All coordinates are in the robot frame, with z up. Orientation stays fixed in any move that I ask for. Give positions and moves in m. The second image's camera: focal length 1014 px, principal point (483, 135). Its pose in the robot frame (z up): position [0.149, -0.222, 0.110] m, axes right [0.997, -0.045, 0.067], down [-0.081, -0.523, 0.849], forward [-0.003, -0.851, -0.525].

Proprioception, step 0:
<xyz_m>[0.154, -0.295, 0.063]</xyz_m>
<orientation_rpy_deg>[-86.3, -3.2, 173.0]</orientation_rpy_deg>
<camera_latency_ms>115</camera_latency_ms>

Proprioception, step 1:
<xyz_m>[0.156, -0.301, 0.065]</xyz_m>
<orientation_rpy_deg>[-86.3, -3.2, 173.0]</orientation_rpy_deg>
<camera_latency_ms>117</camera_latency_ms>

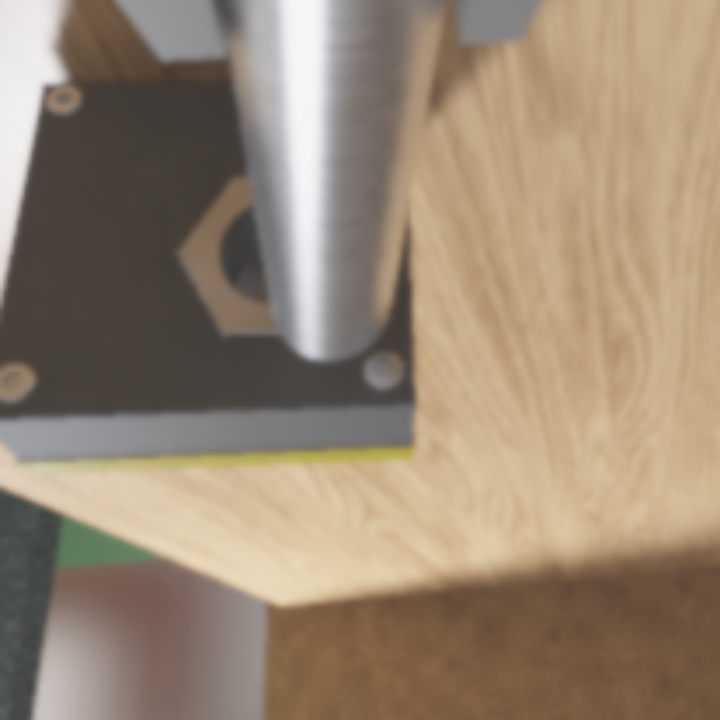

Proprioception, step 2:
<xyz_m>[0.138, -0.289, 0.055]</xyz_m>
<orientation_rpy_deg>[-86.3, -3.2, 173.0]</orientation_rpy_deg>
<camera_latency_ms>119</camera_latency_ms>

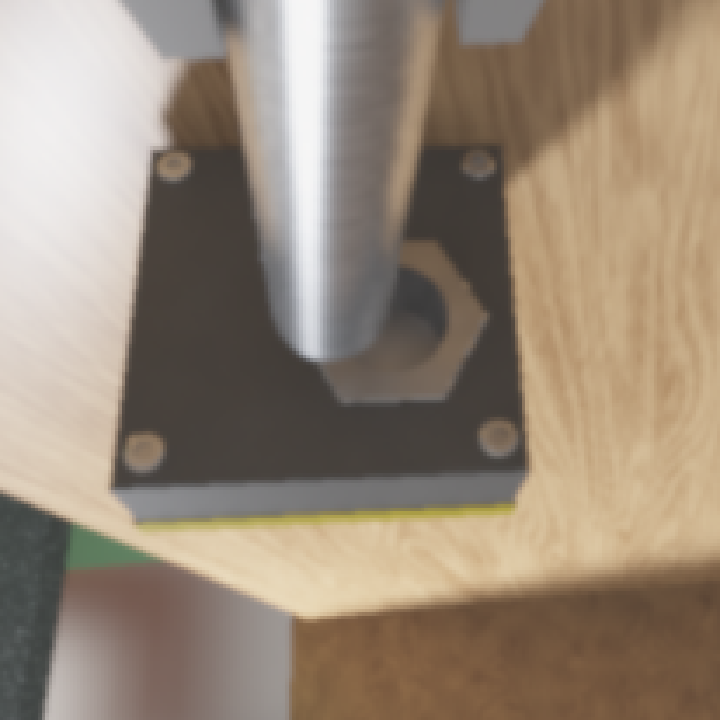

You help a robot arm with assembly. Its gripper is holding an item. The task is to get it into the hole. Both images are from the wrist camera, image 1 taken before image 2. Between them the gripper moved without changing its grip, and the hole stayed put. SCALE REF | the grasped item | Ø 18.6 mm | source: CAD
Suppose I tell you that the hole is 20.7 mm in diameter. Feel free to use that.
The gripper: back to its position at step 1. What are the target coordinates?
[0.156, -0.301, 0.065]
